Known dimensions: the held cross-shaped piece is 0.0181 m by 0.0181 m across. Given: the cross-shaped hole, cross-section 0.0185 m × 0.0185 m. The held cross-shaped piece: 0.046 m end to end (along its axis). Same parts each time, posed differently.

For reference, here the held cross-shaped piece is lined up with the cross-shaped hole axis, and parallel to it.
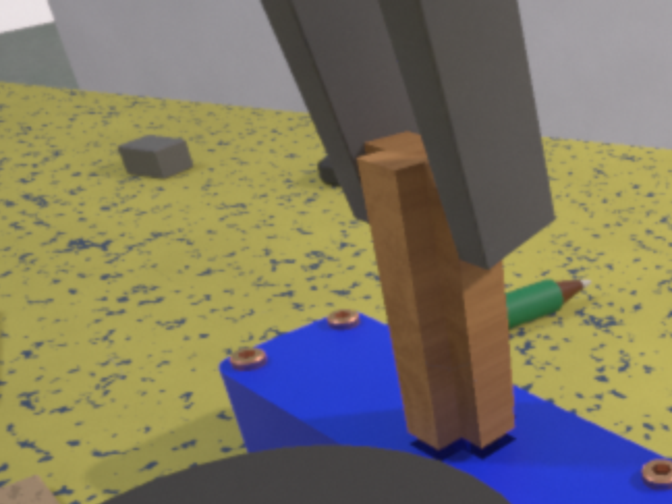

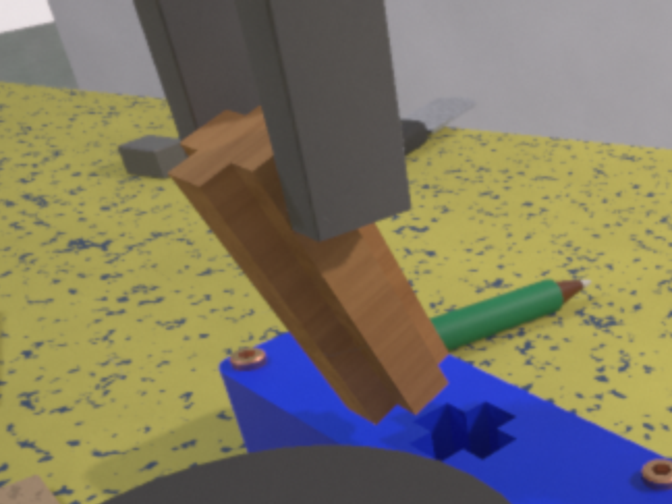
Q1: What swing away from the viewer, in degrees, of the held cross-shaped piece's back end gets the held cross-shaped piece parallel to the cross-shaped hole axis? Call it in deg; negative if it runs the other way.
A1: 11
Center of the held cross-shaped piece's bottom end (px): (398, 381)
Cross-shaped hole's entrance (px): (464, 430)

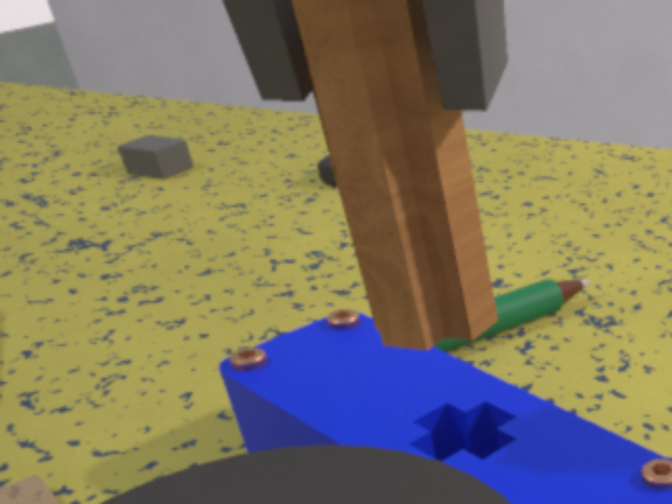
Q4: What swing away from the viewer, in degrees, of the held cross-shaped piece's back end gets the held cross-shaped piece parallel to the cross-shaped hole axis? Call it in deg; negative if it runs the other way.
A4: -5
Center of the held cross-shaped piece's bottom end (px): (436, 325)
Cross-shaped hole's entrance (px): (464, 430)

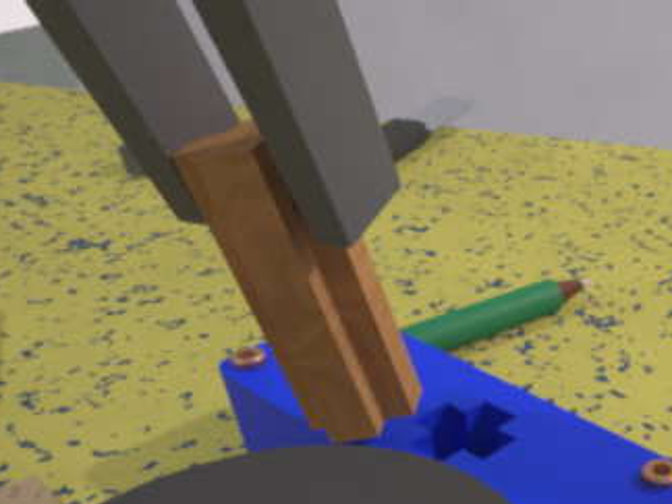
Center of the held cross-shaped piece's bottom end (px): (368, 409)
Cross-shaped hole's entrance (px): (464, 430)

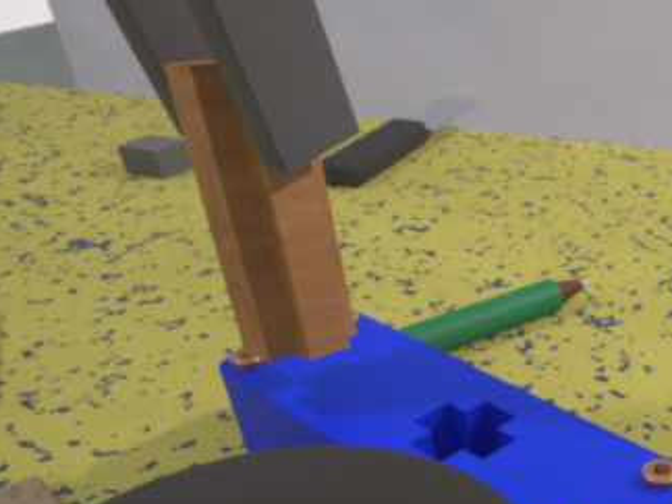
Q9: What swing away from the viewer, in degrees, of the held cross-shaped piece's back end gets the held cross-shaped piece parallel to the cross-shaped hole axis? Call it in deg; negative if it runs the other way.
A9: -9
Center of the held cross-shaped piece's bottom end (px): (302, 343)
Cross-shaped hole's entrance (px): (464, 430)

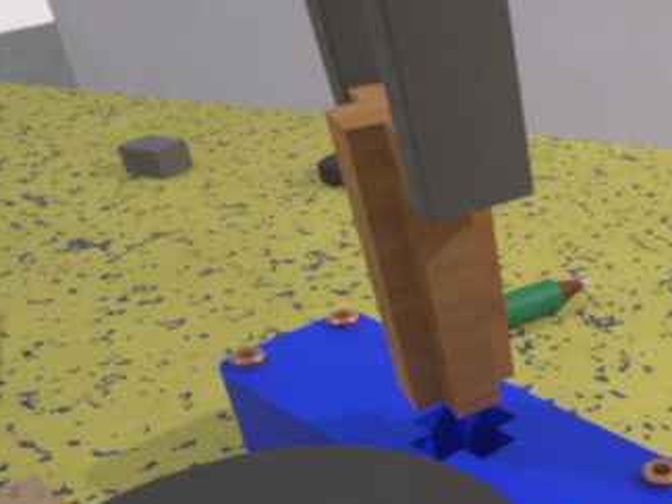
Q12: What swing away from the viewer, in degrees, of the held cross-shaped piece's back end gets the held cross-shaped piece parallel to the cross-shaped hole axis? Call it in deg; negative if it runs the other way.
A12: 7
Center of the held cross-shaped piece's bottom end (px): (457, 381)
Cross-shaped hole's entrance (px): (464, 430)

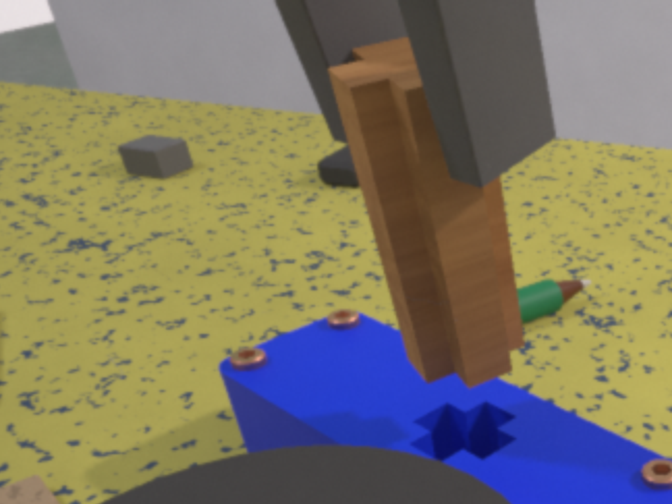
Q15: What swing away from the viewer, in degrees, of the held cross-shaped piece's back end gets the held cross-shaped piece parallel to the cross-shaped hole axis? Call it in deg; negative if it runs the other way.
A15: 7
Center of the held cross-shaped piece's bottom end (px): (466, 352)
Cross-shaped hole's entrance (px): (464, 430)
